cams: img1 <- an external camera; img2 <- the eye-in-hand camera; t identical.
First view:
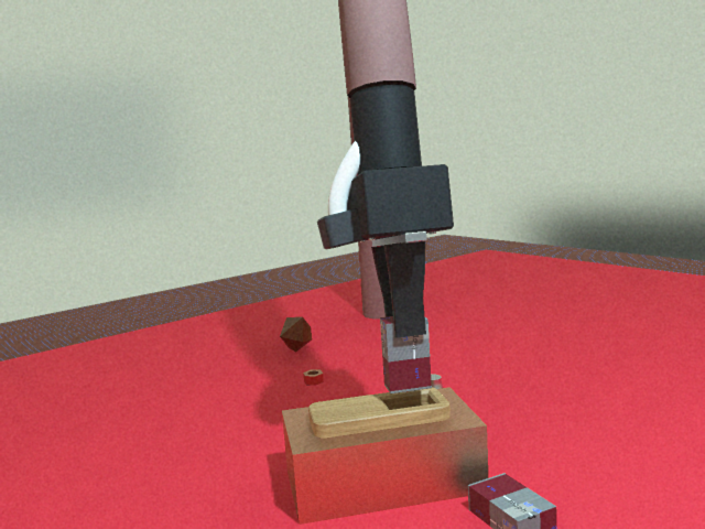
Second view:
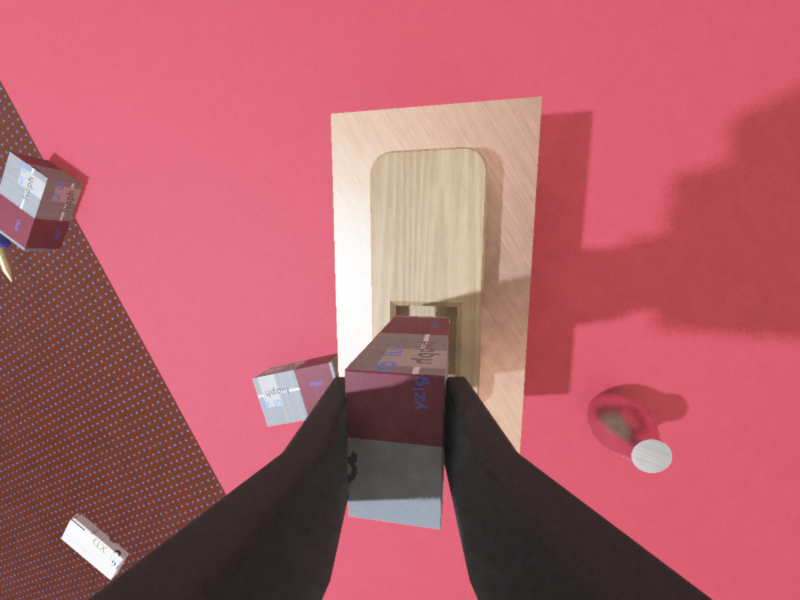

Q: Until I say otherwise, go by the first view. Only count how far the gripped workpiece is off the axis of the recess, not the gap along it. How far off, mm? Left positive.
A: 0.8 mm
